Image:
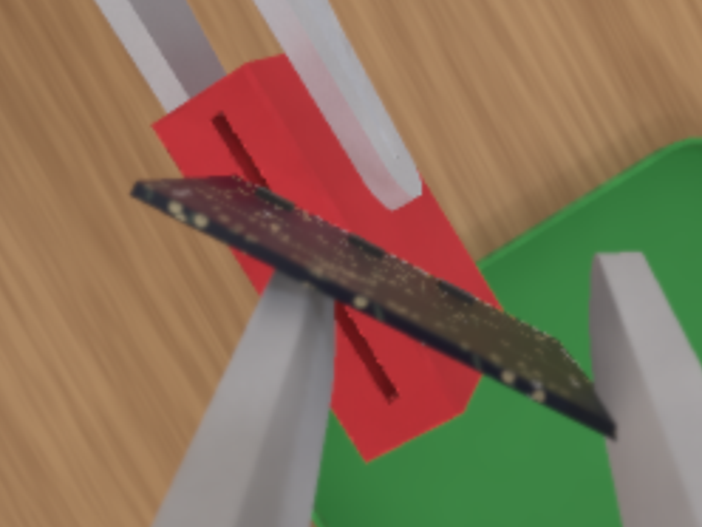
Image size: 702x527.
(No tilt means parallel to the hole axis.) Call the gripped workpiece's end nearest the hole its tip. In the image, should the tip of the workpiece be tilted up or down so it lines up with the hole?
up
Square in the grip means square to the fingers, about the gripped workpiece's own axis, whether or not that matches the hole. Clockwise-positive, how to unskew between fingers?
-28°
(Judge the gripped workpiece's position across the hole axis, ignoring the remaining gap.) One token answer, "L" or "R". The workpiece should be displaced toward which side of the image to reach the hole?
L
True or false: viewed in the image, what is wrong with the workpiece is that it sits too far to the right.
True
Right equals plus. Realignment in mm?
-18.7 mm
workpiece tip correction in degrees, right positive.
13
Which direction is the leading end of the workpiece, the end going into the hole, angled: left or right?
left
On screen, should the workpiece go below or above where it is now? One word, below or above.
below
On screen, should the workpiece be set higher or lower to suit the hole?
lower
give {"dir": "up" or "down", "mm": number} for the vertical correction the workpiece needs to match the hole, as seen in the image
{"dir": "down", "mm": 3.9}
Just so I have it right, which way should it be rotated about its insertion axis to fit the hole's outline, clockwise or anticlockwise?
Clockwise
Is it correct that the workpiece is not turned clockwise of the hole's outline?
Yes
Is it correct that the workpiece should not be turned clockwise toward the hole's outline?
No
